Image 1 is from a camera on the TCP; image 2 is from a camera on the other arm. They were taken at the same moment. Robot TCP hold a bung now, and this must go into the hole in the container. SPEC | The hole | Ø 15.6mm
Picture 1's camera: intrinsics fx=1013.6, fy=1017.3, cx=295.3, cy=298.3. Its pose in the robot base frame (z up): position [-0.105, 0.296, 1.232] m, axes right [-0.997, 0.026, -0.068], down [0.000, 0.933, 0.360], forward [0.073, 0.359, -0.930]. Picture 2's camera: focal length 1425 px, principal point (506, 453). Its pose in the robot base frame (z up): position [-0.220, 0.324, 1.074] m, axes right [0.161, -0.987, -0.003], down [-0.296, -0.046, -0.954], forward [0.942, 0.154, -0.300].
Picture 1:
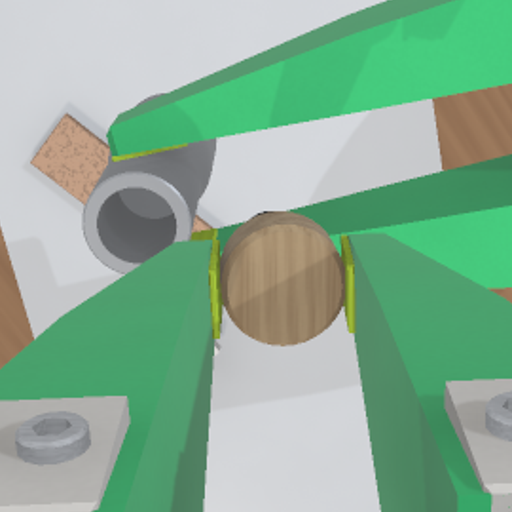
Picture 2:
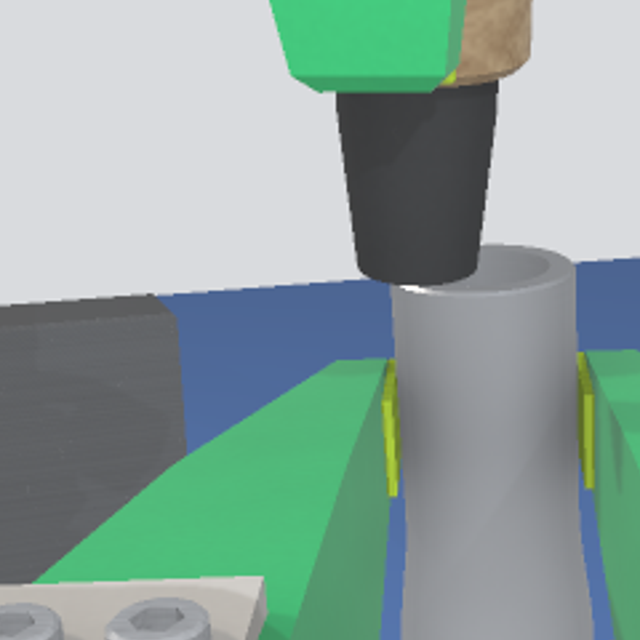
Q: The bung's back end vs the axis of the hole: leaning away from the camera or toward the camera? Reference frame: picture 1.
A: Toward
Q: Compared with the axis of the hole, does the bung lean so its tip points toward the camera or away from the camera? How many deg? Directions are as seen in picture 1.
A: Away, 5°
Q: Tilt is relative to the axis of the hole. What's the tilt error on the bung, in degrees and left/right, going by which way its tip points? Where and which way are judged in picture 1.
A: 3° left
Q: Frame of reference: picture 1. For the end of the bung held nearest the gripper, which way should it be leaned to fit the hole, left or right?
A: left
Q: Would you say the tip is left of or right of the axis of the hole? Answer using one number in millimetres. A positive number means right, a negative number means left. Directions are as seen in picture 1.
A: 26
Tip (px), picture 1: (270, 240)
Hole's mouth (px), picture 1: (136, 225)
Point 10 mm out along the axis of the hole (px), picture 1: (130, 242)
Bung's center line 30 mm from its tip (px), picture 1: (284, 286)
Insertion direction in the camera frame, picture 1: [-0.03, -0.37, 0.93]
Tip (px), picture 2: (417, 264)
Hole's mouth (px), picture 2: (482, 267)
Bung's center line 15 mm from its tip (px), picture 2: (417, 110)
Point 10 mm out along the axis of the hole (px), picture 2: (479, 180)
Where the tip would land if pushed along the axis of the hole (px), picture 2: (421, 337)
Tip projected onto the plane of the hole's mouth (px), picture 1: (270, 228)
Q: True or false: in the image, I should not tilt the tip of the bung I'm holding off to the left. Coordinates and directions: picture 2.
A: True
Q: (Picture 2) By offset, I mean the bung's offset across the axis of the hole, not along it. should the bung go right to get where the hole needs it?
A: yes
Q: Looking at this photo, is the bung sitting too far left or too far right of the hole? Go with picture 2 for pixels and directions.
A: It's sitting too far left.
